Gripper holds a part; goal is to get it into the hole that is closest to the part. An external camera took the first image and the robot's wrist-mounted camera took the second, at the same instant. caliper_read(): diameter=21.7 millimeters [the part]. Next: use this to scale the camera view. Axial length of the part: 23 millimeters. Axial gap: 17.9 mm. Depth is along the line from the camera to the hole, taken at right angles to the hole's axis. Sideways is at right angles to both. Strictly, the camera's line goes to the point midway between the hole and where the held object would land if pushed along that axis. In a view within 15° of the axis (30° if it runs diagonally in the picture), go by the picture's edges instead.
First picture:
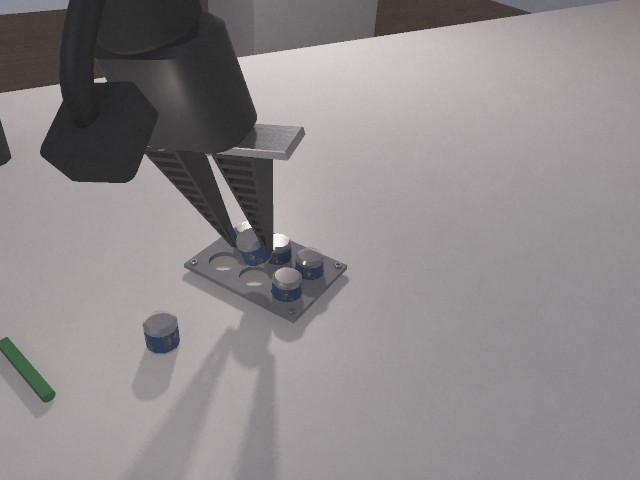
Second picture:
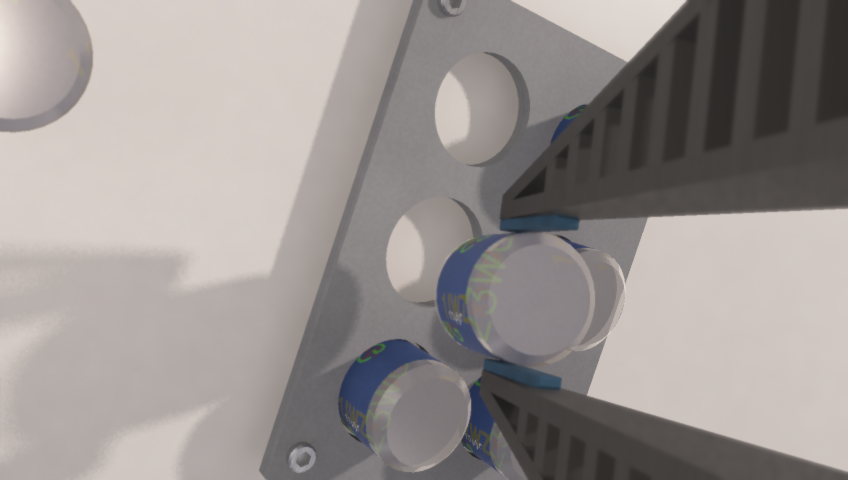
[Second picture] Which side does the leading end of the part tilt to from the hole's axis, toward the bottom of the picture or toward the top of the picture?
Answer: down

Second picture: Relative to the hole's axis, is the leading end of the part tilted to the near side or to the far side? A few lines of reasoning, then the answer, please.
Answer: If it were straight, the part would be seen about 38° from end-on
It's seen about 22° from end-on
Its back end leans 38 - 22 = 16° to the near side, so its leading end points to the far side
So: far side

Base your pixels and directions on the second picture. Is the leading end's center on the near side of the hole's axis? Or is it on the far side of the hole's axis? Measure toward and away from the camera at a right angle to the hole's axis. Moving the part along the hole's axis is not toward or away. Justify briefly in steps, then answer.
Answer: The second picture: leading end at (486, 293), hole at (436, 252)
The first picture: leading end at (259, 258), hole at (254, 275)
Let g be the gap along the axis, d the offset away from the second picture's camera, and s the offset downward in the second picture
s ≈ 3.3 mm
In the second picture it looks 11.4 mm out along the axis: 0.56 g + 0.83 d - 0.01 s = 11.4
In the first picture it looks 3.6 mm across the axis (right is positive): 0.7 d + 0.71 s = 3.6
Solving: g = 17.8 mm, d = 1.8 mm
So: far side

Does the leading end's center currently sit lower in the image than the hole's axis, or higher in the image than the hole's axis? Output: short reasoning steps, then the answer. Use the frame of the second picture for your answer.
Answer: Leading end at (486, 293), hole at (436, 252)
Gap along the axis ≈ 17.9 mm
Pushed straight in, it lands at (436, 270)
Its miss has a component of 16.4 px toward the bottom of the picture
Scale that way ≈ 4.94 px/mm
Offset = 16.4 / 4.94 = 3.3 mm
So: lower
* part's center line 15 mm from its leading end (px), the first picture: (252, 244)
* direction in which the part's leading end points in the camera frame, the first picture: [0.22, 0.69, 0.69]
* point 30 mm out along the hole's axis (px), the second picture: (525, 290)
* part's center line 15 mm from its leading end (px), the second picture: (519, 297)
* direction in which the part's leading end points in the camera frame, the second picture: [-0.30, 0.02, 0.95]
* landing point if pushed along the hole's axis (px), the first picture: (259, 276)

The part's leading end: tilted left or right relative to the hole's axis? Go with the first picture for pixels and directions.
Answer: right

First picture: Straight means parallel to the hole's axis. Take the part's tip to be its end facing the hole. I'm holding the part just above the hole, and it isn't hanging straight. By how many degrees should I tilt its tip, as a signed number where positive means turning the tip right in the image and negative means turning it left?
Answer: -17°
